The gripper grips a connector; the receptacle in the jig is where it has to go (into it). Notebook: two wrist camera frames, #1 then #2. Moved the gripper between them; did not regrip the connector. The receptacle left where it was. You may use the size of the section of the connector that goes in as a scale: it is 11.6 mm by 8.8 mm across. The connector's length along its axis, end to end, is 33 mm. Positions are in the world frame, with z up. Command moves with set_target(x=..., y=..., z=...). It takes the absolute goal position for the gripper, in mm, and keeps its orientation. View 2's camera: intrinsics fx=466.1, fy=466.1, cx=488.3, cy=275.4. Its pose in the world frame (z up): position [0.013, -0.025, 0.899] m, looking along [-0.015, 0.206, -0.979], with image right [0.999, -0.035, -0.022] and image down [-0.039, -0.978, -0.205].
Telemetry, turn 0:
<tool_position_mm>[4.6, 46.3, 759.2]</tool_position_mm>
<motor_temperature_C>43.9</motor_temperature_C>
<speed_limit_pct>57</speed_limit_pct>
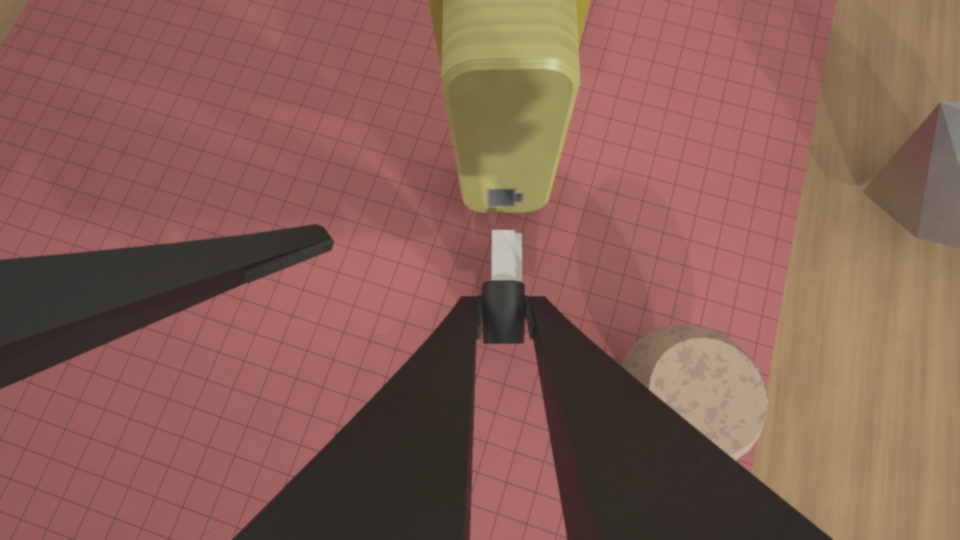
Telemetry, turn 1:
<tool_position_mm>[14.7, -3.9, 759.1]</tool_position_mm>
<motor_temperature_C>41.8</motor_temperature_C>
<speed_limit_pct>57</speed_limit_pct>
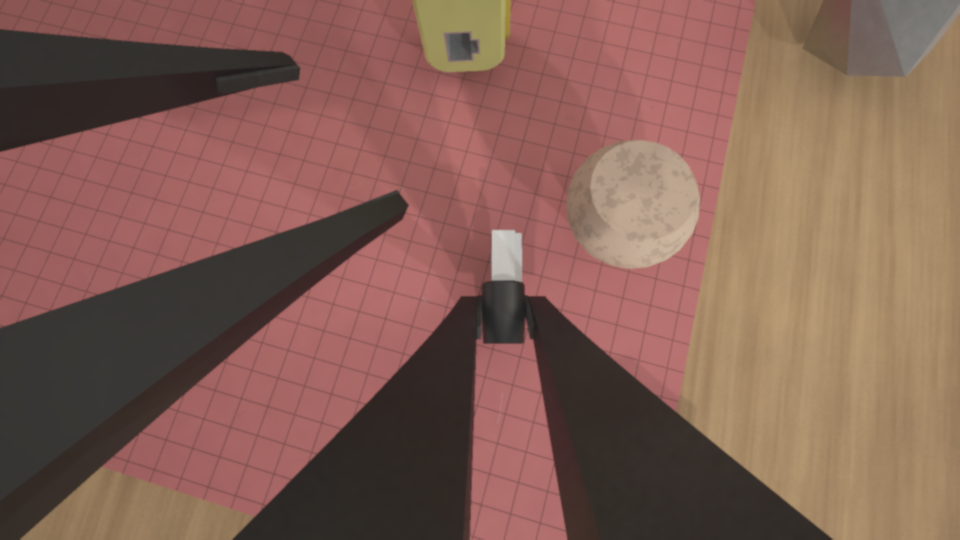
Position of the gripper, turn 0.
[4.6, 46.3, 759.2]
